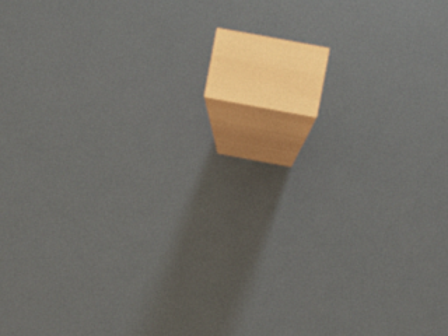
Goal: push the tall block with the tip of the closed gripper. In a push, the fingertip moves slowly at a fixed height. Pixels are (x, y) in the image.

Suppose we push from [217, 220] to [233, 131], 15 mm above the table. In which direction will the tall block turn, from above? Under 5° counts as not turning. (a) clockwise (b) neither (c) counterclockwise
a
